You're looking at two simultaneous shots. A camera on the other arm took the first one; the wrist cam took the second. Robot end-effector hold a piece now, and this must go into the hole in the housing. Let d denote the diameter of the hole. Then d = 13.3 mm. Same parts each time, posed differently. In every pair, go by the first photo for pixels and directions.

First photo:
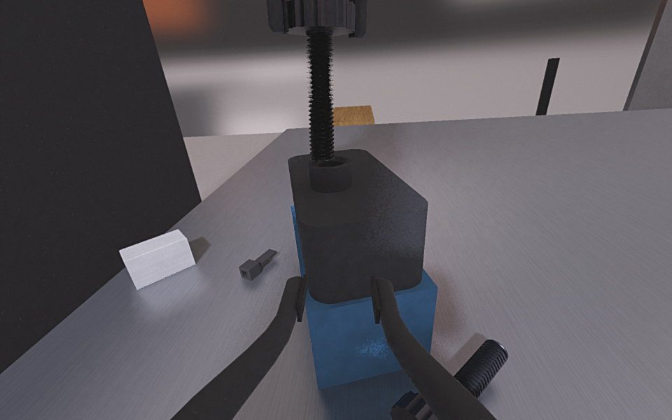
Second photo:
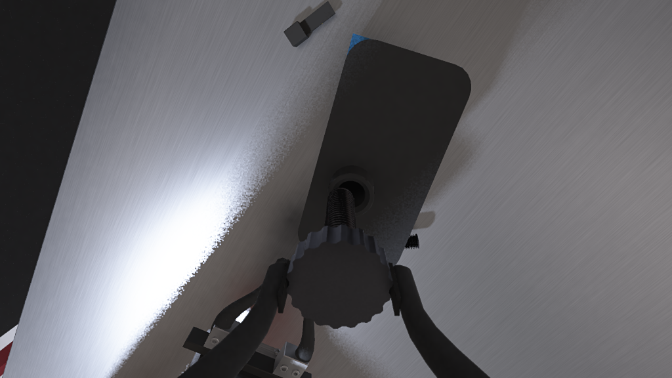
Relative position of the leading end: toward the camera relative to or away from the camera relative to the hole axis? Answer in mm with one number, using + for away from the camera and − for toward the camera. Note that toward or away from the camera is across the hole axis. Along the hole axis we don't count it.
-2.5
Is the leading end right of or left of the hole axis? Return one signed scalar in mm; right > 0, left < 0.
-3.5
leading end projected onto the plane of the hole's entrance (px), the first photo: [322, 163]
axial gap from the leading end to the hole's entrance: 2.3 mm

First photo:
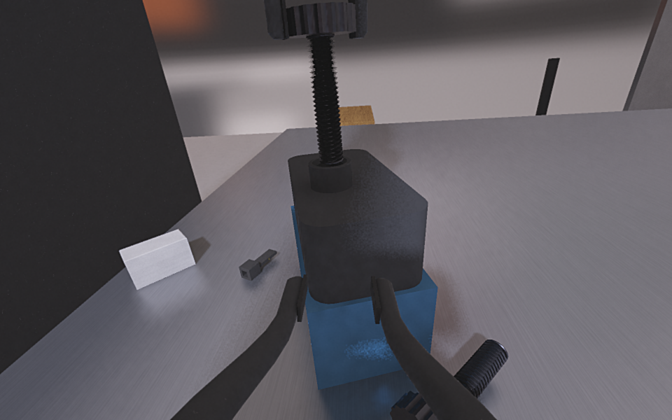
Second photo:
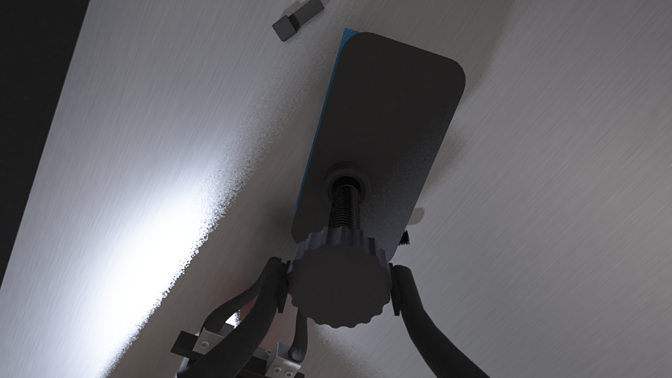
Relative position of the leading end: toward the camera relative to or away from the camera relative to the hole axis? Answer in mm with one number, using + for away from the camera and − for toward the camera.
-1.7
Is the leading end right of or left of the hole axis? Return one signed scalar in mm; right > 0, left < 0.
0.9
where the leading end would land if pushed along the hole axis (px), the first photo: [331, 162]
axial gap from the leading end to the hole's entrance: 0.8 mm

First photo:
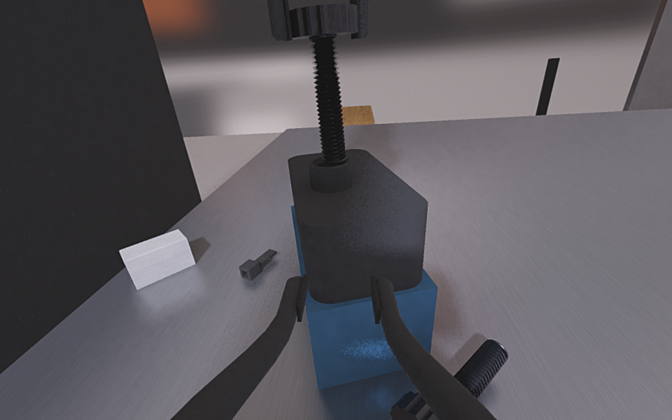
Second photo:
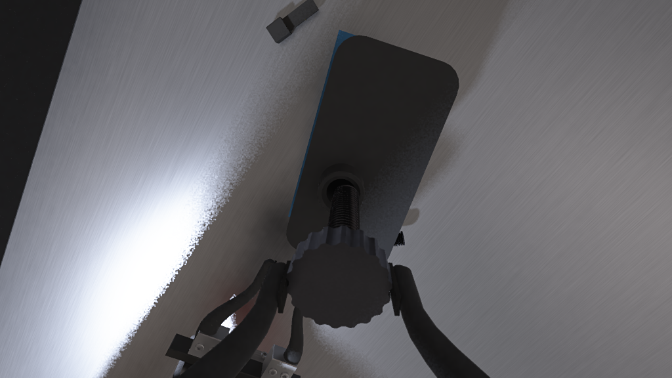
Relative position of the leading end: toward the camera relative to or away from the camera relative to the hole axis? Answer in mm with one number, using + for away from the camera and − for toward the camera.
0.3
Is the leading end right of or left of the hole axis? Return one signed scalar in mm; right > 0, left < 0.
2.3
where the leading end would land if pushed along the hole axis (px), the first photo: [334, 160]
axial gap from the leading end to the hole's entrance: 0.6 mm

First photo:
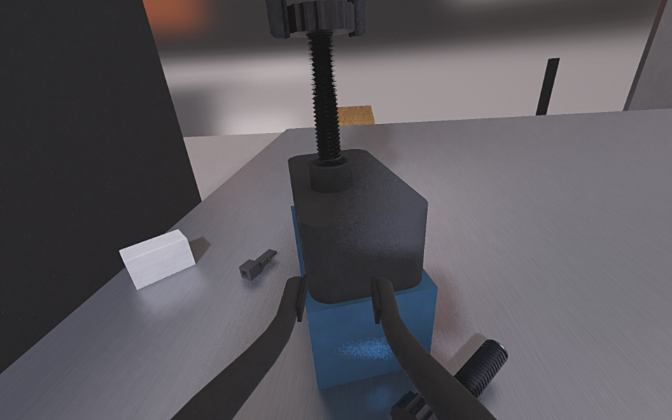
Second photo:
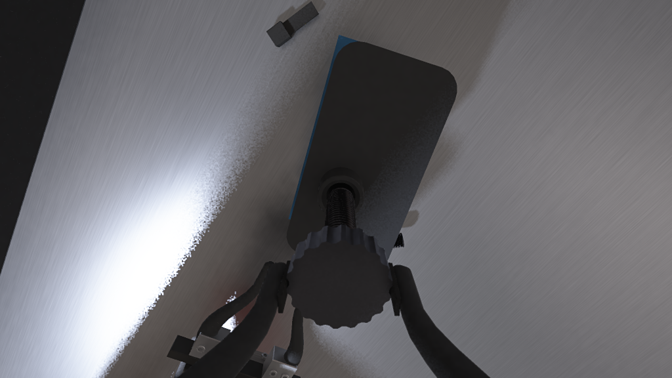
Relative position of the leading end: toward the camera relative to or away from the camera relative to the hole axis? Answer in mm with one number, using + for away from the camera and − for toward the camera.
0.0
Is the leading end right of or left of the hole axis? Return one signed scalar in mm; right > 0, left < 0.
0.0
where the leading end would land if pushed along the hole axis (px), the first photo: [329, 161]
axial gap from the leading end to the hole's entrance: 1.6 mm

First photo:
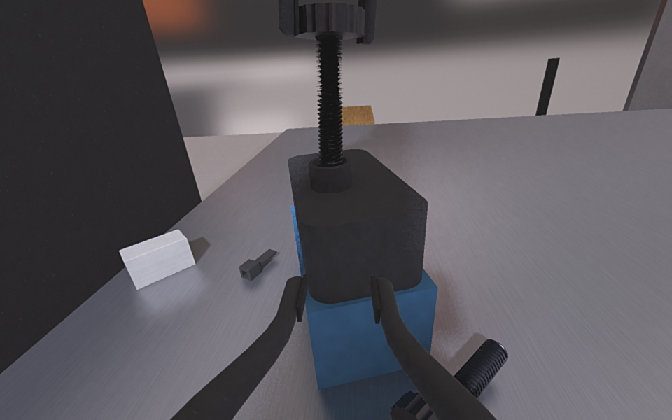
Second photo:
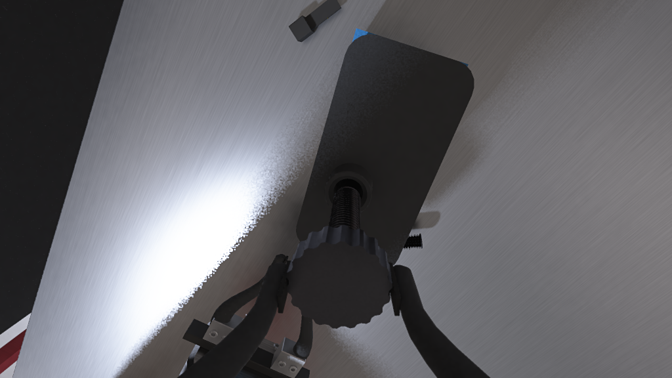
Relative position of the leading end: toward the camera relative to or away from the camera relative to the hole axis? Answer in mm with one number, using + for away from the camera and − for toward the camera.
-1.6
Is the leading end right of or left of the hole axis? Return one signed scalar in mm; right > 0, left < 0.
0.6
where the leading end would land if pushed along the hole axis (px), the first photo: [331, 162]
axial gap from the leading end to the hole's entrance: 0.5 mm
